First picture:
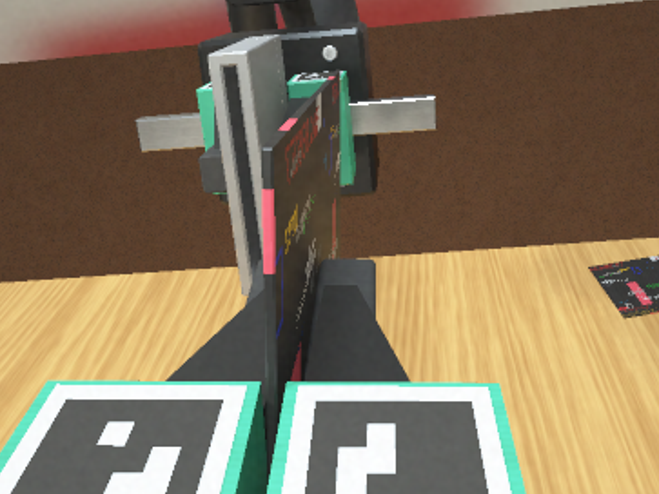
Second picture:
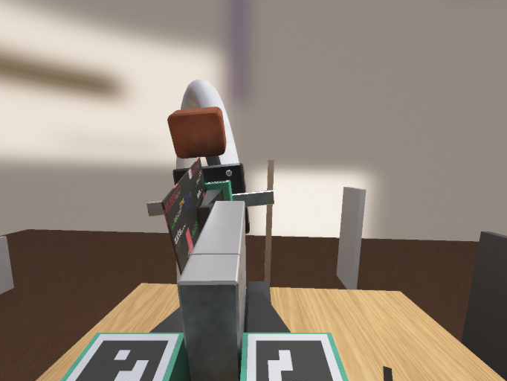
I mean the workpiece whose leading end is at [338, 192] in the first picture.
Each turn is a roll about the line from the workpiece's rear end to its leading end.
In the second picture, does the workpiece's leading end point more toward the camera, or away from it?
toward
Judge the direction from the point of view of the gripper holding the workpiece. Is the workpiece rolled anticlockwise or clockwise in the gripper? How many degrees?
0.0 degrees
